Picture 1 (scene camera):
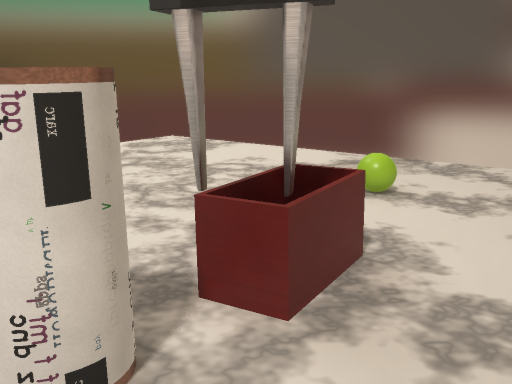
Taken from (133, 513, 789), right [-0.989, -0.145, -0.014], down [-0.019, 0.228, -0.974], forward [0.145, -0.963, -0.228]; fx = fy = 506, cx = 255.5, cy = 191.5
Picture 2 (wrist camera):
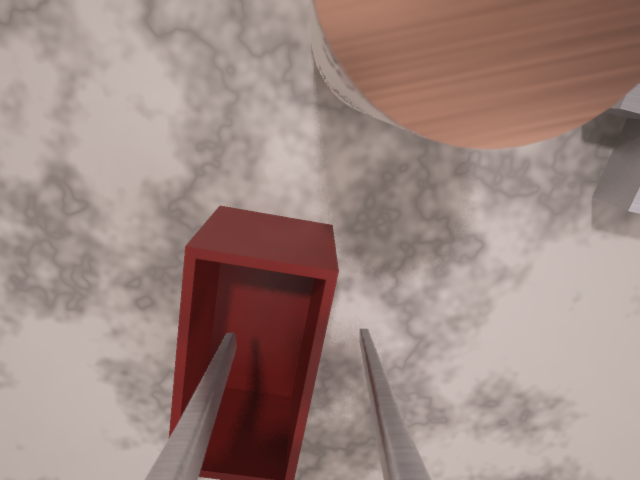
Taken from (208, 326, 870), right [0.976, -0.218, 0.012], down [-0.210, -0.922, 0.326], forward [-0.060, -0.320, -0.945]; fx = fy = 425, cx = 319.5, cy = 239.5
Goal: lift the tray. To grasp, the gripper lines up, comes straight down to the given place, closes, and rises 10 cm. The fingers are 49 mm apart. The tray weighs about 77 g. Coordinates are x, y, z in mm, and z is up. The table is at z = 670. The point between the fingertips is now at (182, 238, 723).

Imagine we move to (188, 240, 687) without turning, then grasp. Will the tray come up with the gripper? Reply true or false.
true
